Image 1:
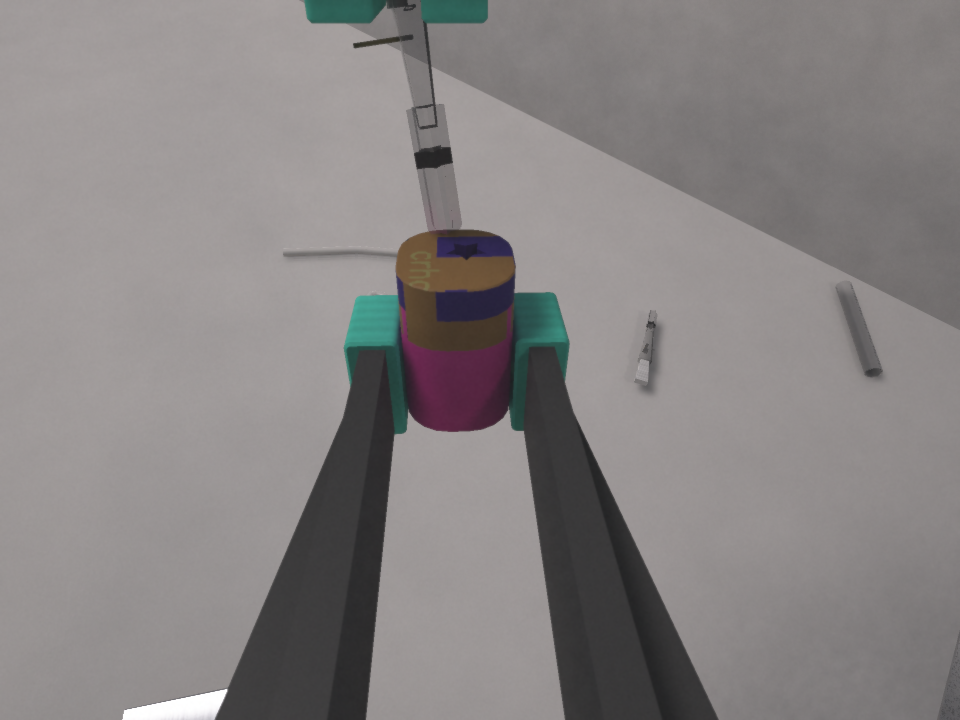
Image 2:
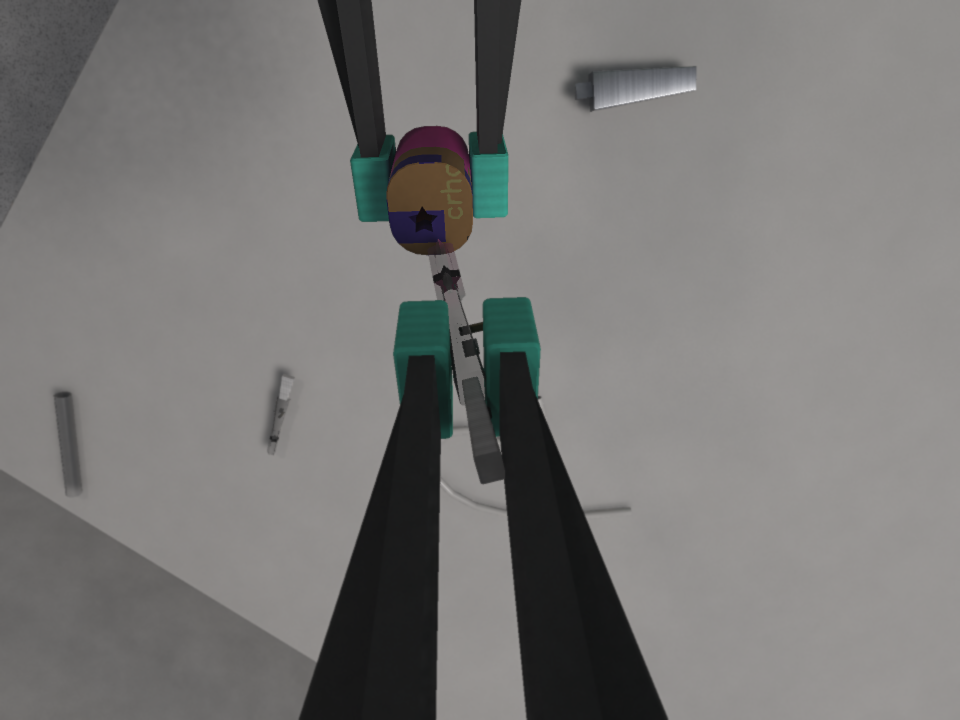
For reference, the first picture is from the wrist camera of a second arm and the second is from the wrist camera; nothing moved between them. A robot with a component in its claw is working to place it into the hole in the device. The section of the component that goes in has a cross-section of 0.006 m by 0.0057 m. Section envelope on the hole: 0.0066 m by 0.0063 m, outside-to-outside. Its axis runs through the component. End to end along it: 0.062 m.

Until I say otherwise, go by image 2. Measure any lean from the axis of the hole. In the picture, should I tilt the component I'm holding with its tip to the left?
No
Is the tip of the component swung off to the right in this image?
No.
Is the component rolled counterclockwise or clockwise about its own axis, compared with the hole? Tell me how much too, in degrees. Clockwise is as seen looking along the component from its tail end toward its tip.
counterclockwise, 9°
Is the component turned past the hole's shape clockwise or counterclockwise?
counterclockwise
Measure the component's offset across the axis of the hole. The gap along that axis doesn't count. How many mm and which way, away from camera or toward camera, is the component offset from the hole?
6.1 mm away from the camera.
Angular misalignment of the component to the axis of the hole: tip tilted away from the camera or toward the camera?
toward
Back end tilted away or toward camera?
away
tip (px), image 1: (445, 230)
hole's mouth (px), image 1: (466, 250)
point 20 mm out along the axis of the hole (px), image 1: (464, 122)
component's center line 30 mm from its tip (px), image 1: (411, 31)
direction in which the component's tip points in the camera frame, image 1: [0.13, 0.86, 0.48]
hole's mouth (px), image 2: (423, 220)
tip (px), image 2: (440, 248)
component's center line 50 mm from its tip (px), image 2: (477, 412)
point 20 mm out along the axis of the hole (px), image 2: (419, 261)
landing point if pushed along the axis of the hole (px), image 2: (440, 247)
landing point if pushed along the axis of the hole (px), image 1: (445, 233)
